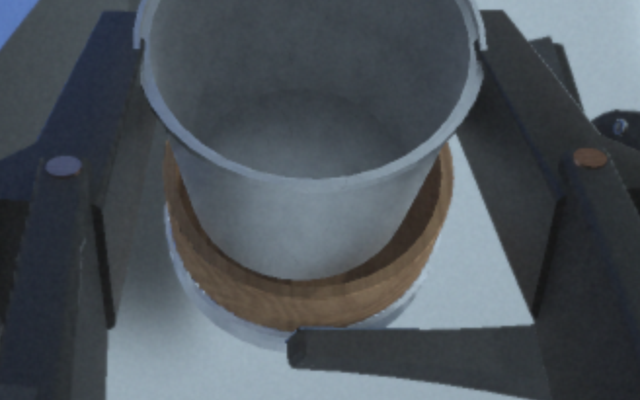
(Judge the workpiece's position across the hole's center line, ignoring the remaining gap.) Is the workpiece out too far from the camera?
No
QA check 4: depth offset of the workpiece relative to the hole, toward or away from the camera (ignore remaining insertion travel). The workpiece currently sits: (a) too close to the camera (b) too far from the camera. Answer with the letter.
a
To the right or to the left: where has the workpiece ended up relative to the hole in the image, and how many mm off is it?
To the left, 1.8 mm
